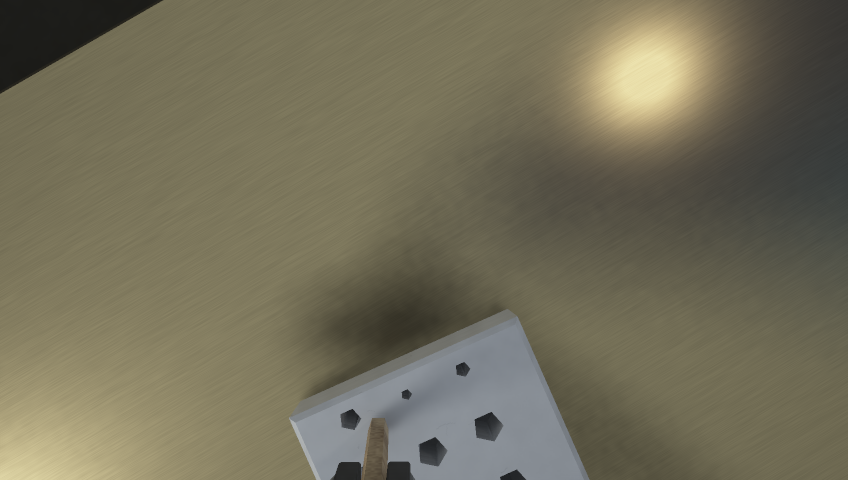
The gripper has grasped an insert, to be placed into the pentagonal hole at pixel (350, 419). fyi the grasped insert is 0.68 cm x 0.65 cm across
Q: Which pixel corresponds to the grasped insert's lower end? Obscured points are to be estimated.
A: (378, 426)

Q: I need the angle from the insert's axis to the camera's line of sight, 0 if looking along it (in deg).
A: 17 degrees

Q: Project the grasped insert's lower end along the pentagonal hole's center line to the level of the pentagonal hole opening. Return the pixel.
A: (378, 426)

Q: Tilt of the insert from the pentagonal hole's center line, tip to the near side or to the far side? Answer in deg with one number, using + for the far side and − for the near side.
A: 1

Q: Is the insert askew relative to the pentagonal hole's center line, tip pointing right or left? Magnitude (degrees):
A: Left, 1 degree

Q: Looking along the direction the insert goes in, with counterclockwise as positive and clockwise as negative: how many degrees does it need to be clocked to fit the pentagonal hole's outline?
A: 24°

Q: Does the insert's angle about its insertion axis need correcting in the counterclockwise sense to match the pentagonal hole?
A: Yes.

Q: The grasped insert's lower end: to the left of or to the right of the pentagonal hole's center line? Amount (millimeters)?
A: Right, 9.7 mm

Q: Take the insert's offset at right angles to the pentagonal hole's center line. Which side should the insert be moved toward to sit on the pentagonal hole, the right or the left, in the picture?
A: left
